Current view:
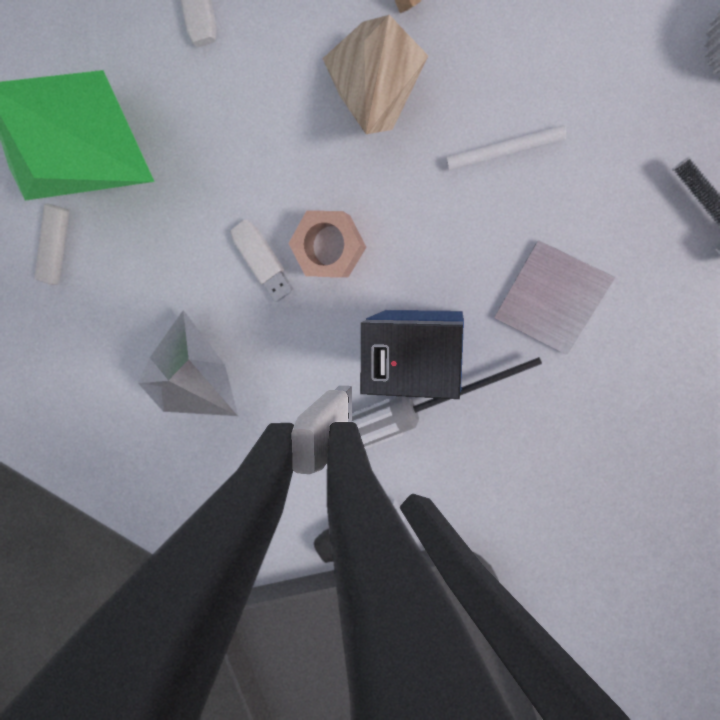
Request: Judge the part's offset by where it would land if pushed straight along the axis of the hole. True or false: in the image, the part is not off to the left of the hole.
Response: False
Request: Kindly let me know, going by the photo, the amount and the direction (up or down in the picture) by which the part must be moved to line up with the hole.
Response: Up, 8.4 mm
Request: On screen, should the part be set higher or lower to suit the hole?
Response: higher
